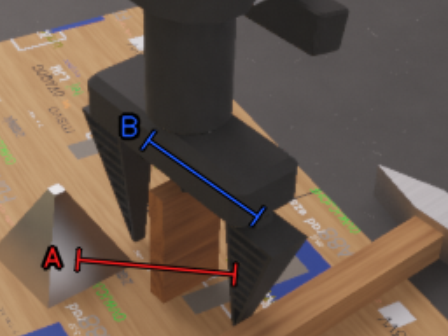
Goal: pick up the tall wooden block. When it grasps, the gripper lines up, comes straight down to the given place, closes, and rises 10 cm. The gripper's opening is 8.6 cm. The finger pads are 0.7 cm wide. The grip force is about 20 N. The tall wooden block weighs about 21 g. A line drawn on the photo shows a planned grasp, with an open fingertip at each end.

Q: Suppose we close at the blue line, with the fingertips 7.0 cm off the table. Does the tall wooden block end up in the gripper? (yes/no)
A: yes
